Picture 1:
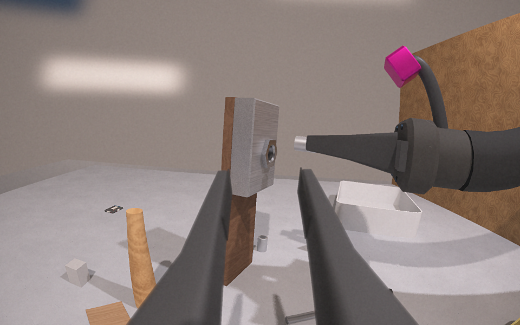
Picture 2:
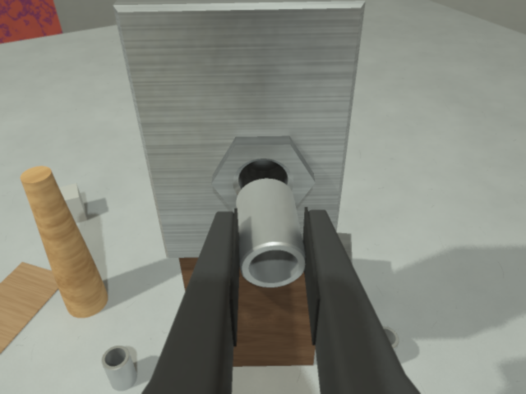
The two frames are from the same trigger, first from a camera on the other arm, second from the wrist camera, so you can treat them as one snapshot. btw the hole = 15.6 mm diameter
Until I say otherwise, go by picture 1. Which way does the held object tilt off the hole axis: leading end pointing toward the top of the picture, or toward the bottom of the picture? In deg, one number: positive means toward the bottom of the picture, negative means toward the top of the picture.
-1

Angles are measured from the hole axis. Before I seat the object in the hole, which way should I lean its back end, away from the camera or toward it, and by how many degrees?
Toward the camera, by 4 degrees.

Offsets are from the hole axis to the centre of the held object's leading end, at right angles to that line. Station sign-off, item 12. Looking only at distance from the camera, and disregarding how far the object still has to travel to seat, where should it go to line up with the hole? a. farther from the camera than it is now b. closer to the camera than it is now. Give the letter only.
a

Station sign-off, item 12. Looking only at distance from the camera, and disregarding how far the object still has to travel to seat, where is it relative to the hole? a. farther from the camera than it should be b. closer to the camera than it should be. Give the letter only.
b
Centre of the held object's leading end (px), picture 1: [295, 143]
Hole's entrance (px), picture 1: [271, 153]
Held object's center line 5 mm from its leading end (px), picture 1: [300, 143]
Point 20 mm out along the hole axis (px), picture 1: [290, 155]
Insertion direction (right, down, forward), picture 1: [-0.91, -0.12, 0.41]
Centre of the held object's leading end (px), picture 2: [265, 201]
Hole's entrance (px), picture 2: [263, 183]
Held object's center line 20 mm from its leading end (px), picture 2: [273, 261]
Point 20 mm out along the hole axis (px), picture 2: [264, 227]
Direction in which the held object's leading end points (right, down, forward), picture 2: [-0.08, -0.64, 0.76]
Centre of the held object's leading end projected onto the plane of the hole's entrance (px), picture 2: [263, 148]
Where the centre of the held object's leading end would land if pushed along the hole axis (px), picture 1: [272, 140]

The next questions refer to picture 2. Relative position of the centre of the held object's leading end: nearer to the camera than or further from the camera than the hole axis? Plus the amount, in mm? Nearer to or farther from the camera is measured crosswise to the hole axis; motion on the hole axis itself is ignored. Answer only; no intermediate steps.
Nearer, 13.1 mm
